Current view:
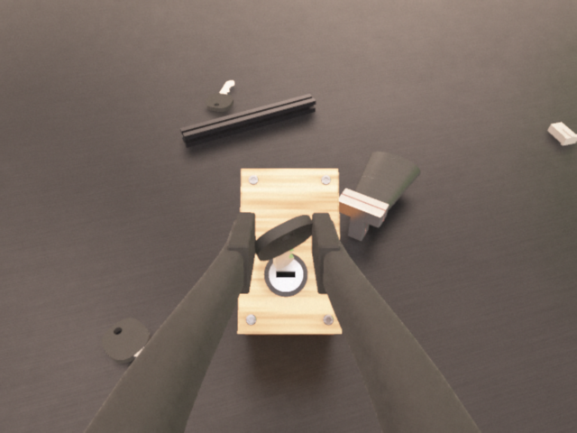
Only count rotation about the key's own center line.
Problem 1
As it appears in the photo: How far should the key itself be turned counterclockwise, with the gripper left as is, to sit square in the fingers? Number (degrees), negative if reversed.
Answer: -28
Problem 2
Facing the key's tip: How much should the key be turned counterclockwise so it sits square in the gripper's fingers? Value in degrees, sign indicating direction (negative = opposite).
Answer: 28
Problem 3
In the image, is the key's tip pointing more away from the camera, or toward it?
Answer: Away
